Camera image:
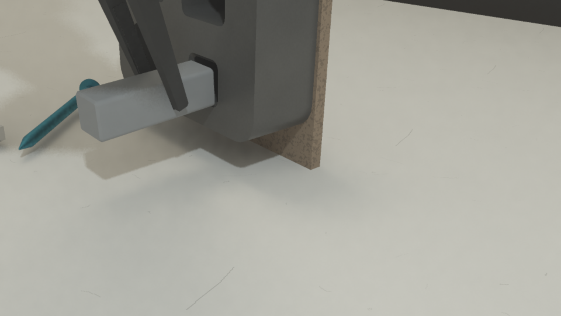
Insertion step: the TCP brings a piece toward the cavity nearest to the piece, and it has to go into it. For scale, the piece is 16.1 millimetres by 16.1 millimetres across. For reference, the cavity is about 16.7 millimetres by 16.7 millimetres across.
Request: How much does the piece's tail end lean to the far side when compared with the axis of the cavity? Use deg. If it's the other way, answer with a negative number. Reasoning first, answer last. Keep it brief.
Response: If it were straight, the piece would be seen about 55° from end-on
It's seen about 57° from end-on
Its tail end leans 57 - 55 = 2° to the far side, so its tip points to the near side
Final answer: 2
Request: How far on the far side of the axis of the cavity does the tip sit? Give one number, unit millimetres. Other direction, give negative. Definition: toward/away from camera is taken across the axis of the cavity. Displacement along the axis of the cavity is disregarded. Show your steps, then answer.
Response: Tip at (203, 82), cavity at (203, 79)
Gap along the axis ≈ 0.6 mm
Pushed straight in, it lands at (204, 82)
Its miss has a component of 1.3 px to the near side
Scale that way ≈ 1.38 px/mm
Offset = 1.3 / 1.38 = 0.9 mm
Final answer: -0.9
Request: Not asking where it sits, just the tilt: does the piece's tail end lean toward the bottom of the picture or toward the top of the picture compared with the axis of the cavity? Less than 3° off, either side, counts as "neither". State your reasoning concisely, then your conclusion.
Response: Tip at (203, 82)
50 mm back along its center line: (93, 115)
If it were straight, that would be at (92, 107)
The difference has a component of 8.5 px toward the bottom of the picture
At about 2.78 px/mm, that's 8.5 / 2.78 = 3.1 mm
Its tail end leans asin(3.1 / 50) = 4° that way, so its tip points toward the top of the picture
Final answer: Down
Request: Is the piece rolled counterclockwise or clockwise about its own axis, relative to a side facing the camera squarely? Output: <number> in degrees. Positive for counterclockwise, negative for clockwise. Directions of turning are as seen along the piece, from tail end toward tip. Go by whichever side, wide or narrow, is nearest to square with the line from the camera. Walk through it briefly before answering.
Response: Across its tip, its midline runs from (202, 65) to (204, 98)
Square to the camera, that would run from (198, 65) to (208, 99)
So it's rolled about 25° clockwise
Final answer: -25
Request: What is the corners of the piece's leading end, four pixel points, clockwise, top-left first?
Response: (192, 61), (213, 70), (215, 103), (194, 93)
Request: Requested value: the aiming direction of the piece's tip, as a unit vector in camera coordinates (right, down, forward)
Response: [0.73, -0.31, 0.60]
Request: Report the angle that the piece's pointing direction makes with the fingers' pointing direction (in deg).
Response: 73°
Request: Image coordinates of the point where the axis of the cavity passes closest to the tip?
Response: (201, 80)
